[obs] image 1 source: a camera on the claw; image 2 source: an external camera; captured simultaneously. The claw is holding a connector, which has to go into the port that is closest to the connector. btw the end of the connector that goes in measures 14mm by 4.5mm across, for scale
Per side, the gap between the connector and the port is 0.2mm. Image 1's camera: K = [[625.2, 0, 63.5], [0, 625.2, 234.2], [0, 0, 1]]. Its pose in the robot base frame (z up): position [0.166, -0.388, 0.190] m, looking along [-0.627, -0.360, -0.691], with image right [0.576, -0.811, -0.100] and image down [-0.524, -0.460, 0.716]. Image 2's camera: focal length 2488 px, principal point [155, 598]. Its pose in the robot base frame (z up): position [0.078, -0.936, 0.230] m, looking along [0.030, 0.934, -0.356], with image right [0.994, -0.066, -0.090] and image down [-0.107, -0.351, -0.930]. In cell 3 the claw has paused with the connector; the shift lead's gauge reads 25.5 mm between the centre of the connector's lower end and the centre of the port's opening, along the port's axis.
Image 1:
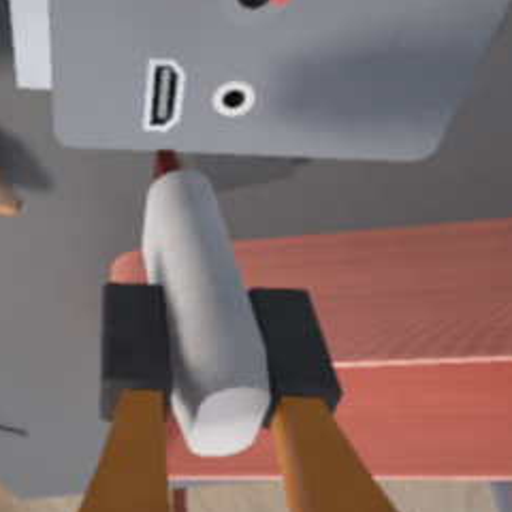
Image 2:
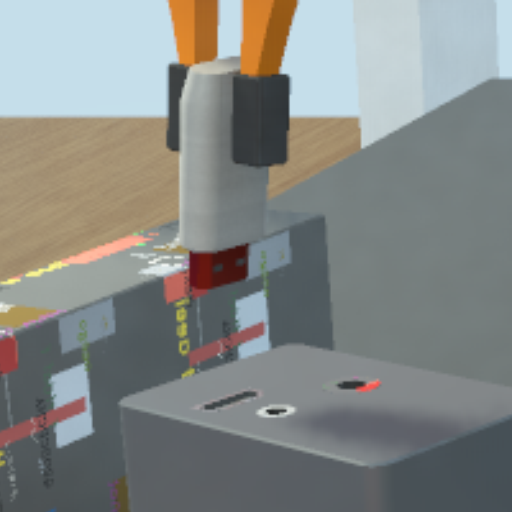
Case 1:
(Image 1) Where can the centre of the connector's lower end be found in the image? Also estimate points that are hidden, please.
[165, 180]
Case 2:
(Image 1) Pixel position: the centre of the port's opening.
[164, 96]
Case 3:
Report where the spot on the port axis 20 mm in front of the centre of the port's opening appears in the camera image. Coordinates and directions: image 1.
[165, 160]
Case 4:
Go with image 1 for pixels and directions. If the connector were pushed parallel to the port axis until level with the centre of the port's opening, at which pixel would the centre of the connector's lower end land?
[164, 96]
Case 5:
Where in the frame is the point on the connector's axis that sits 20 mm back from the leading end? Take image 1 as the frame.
[188, 268]
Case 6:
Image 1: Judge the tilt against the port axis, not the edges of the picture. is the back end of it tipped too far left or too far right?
right
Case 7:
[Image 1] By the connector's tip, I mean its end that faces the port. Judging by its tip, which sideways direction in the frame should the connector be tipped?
Right
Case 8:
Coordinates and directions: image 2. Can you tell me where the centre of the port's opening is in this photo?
[231, 400]
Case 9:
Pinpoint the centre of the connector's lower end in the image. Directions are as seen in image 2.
[221, 281]
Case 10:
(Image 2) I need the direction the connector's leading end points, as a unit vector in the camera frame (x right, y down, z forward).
[-0.01, 0.89, 0.46]
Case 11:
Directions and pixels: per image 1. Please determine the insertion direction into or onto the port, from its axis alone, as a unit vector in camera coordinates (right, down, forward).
[0.10, -0.72, 0.69]
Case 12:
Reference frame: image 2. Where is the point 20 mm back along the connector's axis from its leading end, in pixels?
[224, 187]
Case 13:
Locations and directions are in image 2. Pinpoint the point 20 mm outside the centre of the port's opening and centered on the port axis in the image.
[223, 307]
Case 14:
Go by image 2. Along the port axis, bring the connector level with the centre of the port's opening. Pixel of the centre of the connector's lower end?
[231, 400]
